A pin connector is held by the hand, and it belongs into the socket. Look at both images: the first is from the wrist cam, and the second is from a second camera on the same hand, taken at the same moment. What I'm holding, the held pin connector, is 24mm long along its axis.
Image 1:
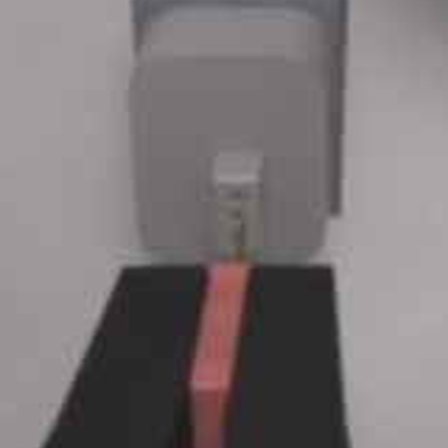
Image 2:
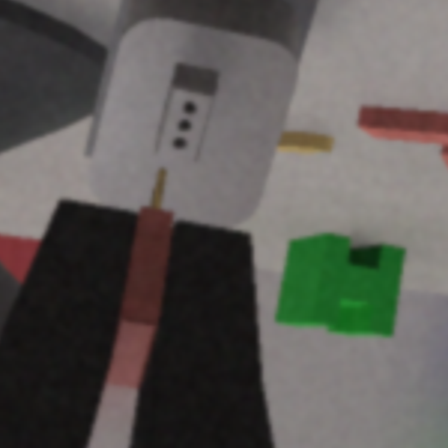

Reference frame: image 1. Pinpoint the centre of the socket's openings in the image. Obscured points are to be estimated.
x=236, y=216

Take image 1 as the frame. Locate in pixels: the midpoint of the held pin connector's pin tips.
x=242, y=244

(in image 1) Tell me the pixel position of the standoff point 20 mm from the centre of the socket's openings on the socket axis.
x=212, y=352

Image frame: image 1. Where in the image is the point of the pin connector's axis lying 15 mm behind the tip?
x=224, y=352

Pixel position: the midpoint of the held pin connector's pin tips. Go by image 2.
x=157, y=189

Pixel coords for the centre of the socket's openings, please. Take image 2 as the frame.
x=184, y=125

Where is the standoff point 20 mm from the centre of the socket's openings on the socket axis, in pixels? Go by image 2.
x=166, y=248

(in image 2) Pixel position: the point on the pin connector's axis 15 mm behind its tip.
x=140, y=289

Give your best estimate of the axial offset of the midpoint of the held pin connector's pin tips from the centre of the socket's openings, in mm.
8

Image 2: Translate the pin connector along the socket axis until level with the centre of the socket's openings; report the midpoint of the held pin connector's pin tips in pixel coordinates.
x=165, y=143

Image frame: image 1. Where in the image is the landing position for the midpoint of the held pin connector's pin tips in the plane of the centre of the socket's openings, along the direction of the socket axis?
x=251, y=194

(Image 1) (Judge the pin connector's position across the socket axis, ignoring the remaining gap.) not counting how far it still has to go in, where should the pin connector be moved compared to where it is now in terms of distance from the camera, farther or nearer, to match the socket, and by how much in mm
farther, 3 mm

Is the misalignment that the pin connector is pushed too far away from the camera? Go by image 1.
No

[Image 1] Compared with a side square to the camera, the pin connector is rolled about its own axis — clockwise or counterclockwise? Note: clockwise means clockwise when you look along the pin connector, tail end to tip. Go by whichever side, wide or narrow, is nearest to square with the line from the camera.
counterclockwise
